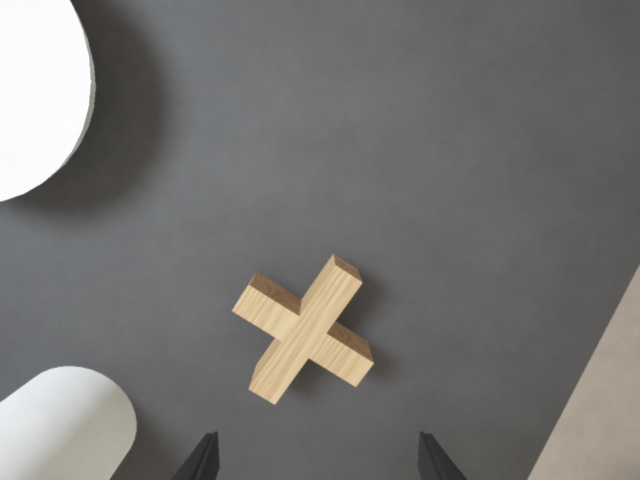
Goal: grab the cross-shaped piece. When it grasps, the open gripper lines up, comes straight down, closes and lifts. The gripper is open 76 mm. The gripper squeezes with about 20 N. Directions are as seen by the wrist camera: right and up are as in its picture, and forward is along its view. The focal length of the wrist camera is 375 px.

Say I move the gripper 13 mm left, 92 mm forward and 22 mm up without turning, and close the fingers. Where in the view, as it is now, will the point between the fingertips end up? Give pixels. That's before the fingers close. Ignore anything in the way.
(297, 332)

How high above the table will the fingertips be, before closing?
25 mm

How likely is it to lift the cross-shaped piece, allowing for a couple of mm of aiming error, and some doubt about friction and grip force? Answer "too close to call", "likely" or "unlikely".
likely

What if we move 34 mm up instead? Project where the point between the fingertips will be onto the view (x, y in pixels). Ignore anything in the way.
(318, 361)

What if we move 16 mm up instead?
(318, 405)

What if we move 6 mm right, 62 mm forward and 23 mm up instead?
(329, 344)

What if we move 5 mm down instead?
(318, 460)

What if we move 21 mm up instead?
(318, 393)

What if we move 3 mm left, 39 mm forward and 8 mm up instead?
(313, 387)

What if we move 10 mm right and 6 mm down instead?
(343, 464)
